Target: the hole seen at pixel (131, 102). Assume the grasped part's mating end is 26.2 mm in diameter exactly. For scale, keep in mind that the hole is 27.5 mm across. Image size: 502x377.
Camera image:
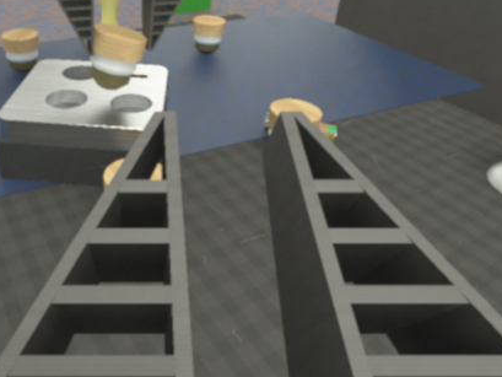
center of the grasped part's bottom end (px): (107, 85)
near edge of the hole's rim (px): (132, 113)
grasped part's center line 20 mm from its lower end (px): (114, 56)
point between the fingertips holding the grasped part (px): (119, 50)
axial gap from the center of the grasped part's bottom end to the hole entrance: 10 mm
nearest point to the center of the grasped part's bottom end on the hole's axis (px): (131, 89)
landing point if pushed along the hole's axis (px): (107, 99)
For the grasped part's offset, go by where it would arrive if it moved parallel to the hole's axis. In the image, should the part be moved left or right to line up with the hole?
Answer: Right
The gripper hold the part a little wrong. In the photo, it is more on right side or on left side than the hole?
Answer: Left side
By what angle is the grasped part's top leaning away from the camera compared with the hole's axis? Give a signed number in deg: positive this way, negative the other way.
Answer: 4
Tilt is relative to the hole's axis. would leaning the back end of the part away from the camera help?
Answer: no
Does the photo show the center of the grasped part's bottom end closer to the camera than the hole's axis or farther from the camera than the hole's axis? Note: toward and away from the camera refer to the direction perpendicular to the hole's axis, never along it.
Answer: farther
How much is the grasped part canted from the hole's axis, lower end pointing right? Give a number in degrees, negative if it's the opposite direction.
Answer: -14
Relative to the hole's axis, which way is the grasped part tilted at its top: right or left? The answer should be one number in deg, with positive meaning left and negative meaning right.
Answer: -14
